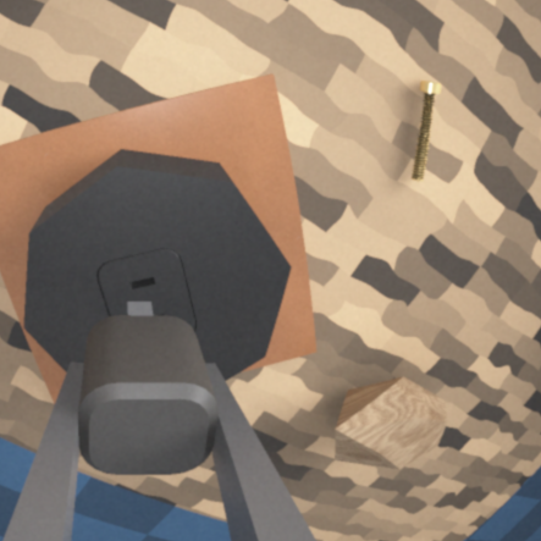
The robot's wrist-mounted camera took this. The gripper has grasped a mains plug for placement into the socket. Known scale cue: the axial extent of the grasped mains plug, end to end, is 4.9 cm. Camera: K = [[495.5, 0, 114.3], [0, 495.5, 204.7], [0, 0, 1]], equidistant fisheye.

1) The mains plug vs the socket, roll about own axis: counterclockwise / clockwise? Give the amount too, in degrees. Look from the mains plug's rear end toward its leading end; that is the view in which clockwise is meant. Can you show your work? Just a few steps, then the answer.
Across its leading end, its midline runs from [127, 324] to [149, 324]
Matched to the socket, that would run from [127, 327] to [149, 321]
So it's rolled about 16° clockwise
=> 16° clockwise

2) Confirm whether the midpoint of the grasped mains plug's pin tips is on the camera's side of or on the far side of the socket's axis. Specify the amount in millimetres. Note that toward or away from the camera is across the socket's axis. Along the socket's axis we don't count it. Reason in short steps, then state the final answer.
Leading end at [138, 324], socket at [148, 301]
Gap along the axis ≈ 10.6 mm
Pushed straight in, it lands at [138, 306]
Its miss has a component of 4.1 px away from the camera
Scale that way ≈ 2.97 px/mm
Offset = 4.1 / 2.97 = 1.4 mm
=> 1.4 mm to the far side

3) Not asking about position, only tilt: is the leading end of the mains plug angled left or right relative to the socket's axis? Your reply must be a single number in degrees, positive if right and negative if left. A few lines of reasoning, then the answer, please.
Leading end at [138, 324]
30 mm back along its center line: [143, 384]
If it were straight, that would be at [137, 392]
The difference has a component of 6.6 px right
At about 4.5 px/mm, that's 6.6 / 4.5 = 1.5 mm
Its rear end leans asin(1.5 / 30) = 3° that way, so its leading end points left
=> -3

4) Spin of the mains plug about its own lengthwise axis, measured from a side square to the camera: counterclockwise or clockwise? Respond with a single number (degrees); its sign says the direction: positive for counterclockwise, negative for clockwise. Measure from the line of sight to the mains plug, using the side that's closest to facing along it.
-7

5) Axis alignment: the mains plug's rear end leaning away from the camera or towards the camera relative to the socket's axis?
towards

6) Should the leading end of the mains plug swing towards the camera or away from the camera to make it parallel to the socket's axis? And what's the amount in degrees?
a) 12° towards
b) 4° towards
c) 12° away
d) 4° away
b
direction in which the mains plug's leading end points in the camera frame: [0.00, -0.22, 0.98]
